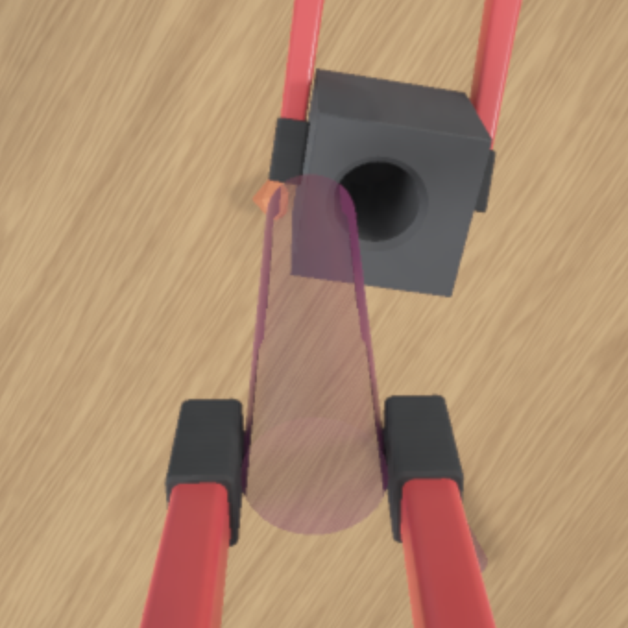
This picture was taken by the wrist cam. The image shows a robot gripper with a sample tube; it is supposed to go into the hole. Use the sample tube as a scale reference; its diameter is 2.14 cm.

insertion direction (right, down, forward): [-0.02, -0.44, 0.90]
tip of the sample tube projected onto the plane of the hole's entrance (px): (310,184)
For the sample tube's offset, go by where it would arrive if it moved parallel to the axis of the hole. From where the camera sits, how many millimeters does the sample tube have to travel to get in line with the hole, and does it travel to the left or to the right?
17 mm, to the right
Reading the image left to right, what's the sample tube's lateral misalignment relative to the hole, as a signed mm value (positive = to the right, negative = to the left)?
-17 mm
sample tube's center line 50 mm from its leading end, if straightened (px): (312,318)
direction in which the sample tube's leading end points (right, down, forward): [-0.01, -0.44, 0.90]
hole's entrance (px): (377,205)
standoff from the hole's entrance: 20 mm
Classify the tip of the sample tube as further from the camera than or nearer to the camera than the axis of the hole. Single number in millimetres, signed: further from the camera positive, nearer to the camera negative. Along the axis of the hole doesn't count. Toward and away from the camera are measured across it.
-8
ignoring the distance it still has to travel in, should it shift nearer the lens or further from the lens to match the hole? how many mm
further from the lens, 8 mm
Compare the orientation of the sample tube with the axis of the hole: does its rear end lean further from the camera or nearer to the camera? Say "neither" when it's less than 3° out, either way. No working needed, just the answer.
neither
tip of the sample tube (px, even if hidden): (310,214)
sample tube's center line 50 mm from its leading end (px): (312,316)
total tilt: 0°
